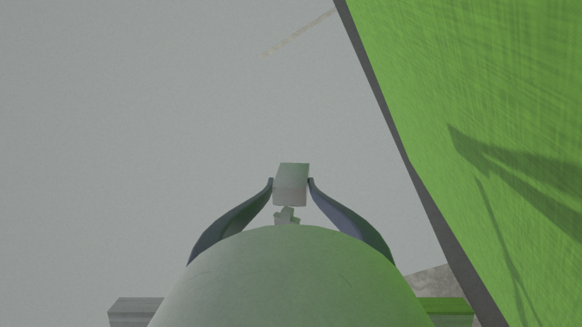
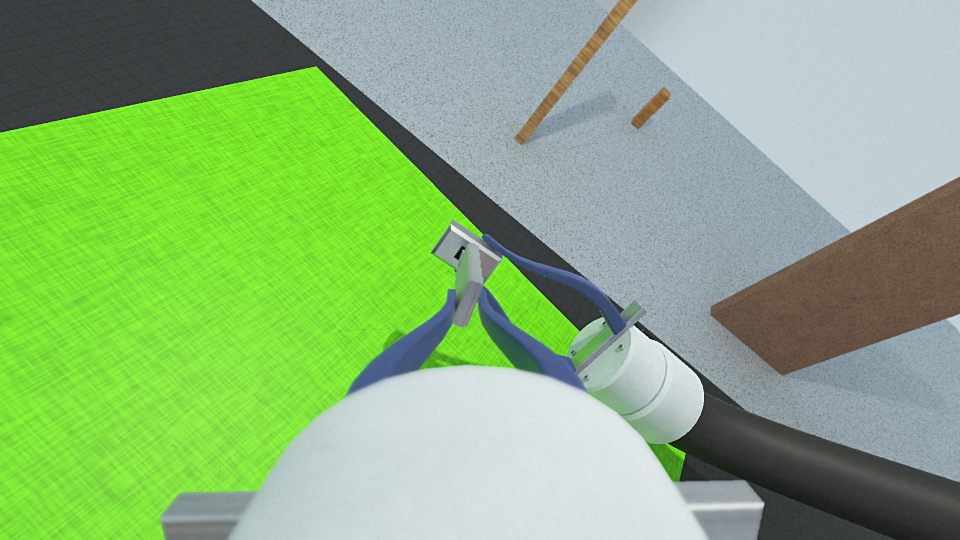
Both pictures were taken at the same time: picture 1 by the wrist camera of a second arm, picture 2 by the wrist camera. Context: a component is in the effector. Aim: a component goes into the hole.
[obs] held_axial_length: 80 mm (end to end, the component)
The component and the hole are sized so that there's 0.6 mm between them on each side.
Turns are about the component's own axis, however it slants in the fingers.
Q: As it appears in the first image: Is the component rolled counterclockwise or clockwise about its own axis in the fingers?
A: counterclockwise
